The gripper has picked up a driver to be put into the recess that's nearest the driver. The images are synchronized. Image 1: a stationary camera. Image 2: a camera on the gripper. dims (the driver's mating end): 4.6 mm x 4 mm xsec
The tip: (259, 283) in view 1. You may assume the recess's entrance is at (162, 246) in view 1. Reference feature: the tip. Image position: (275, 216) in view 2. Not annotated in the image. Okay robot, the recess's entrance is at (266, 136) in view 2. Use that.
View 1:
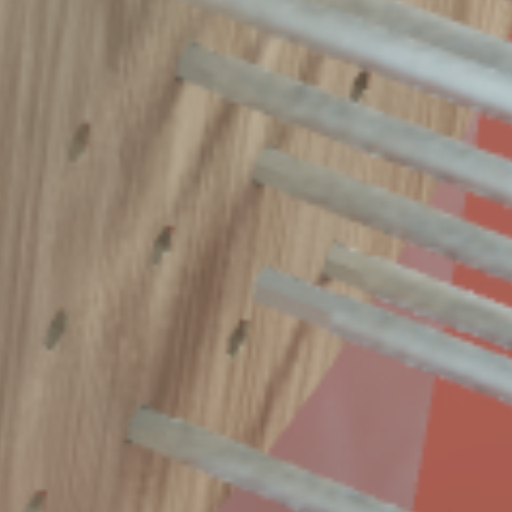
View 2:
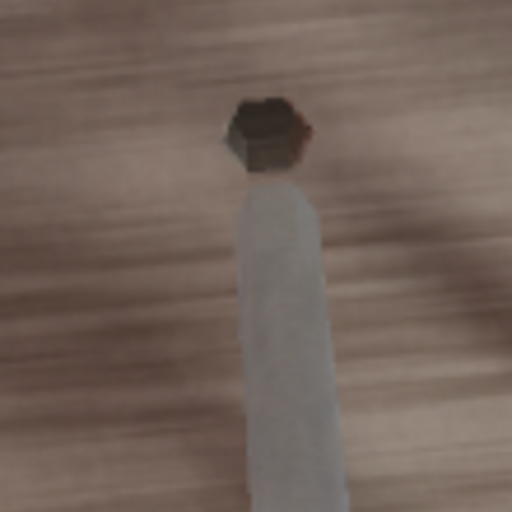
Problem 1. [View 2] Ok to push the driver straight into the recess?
Yes. It's lined up and straight, so push it straight in.
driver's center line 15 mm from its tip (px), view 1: (379, 330)
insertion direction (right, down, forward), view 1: [-0.82, -0.38, 0.43]
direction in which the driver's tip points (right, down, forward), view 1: [-0.82, -0.38, 0.43]
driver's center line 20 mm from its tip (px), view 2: (288, 364)
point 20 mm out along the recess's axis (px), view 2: (277, 269)
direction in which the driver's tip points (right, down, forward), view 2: [-0.06, -0.53, 0.84]
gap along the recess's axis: 12 mm
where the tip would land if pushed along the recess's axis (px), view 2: (268, 136)
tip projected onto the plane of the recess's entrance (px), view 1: (162, 245)
